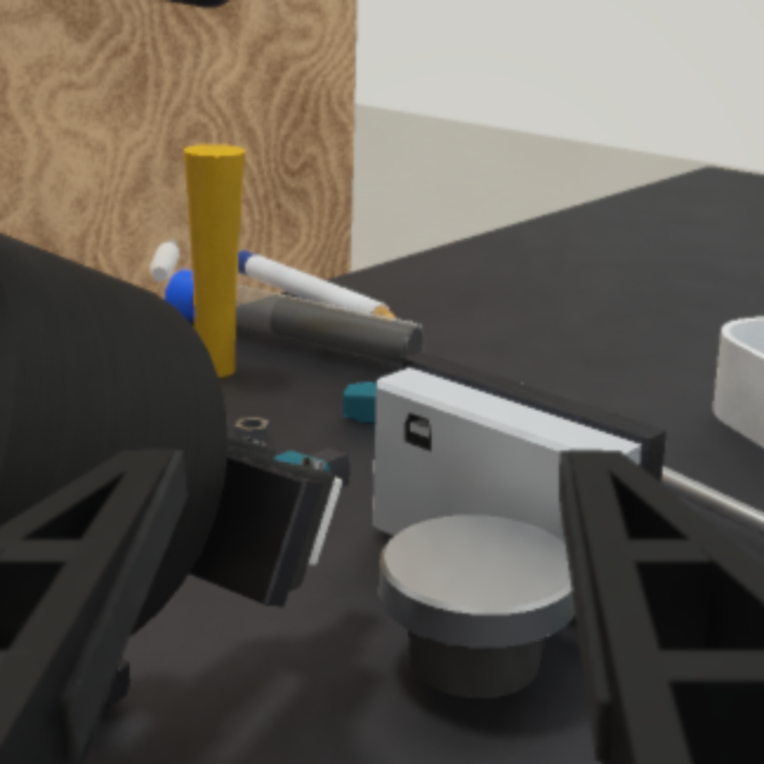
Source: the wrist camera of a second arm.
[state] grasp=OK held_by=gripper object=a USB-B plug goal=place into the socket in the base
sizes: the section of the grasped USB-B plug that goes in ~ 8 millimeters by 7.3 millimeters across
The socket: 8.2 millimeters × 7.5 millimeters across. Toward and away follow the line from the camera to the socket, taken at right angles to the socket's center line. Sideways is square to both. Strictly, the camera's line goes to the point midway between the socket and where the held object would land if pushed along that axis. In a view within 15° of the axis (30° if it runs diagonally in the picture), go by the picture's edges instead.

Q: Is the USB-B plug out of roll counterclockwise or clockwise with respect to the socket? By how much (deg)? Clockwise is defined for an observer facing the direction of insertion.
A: 0°
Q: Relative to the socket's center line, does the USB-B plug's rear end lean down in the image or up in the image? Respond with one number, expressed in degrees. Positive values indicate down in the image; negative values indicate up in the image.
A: -1
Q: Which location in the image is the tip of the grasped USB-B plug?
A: [336, 465]
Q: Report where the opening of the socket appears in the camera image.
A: [418, 431]
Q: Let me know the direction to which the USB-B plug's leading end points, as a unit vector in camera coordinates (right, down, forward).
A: [0.48, -0.10, 0.87]
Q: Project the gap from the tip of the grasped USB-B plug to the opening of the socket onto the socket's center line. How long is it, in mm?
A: 29.5 mm
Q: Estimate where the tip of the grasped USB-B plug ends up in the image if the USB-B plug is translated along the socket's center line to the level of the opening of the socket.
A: [418, 431]
